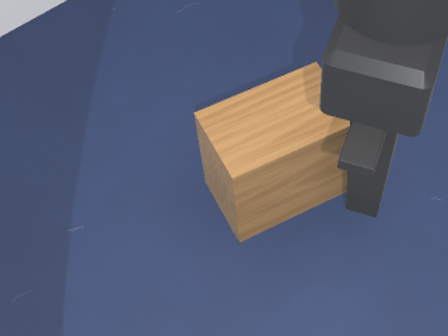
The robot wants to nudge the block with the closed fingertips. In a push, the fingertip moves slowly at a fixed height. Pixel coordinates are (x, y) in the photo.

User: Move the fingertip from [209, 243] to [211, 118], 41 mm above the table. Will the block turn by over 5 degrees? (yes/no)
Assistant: yes
